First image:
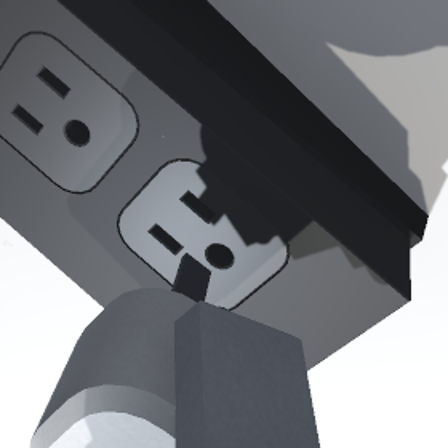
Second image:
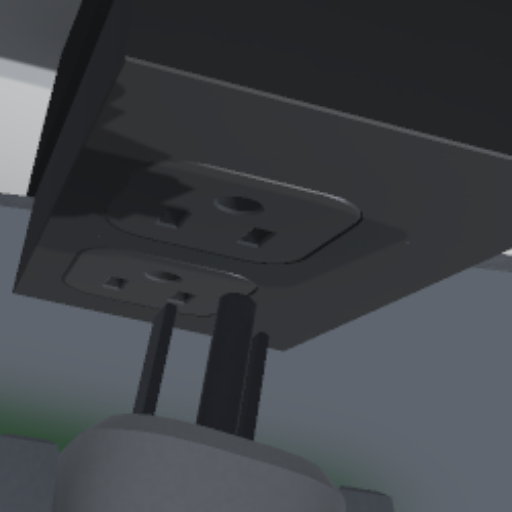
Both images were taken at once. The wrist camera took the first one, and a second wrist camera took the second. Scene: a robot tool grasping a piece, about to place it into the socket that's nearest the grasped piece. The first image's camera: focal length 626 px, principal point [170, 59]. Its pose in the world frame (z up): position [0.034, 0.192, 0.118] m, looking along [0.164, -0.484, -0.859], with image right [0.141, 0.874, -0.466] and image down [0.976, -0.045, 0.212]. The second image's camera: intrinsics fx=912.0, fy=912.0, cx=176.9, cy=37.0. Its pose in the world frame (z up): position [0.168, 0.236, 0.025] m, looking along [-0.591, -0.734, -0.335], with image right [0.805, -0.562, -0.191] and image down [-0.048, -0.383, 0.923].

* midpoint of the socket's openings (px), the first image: [199, 238]
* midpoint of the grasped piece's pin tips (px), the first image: [198, 296]
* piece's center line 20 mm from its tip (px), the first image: [178, 376]
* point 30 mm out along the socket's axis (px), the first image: [150, 337]
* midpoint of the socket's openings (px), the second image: [225, 218]
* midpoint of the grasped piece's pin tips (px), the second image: [223, 312]
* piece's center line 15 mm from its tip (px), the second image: [201, 434]
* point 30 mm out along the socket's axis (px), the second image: [196, 449]
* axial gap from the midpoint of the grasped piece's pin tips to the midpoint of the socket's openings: 14 mm
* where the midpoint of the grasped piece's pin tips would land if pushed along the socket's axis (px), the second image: [236, 207]
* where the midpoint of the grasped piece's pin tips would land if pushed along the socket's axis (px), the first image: [217, 253]
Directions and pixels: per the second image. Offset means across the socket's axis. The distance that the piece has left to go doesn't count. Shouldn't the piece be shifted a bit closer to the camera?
No
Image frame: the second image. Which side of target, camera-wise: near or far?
Near.
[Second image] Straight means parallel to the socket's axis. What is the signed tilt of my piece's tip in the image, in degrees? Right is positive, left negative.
3°
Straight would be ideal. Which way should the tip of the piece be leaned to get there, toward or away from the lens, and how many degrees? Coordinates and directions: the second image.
Toward the lens, 6°
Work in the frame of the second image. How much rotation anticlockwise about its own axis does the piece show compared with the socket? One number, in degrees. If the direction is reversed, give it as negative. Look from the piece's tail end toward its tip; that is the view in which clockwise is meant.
0
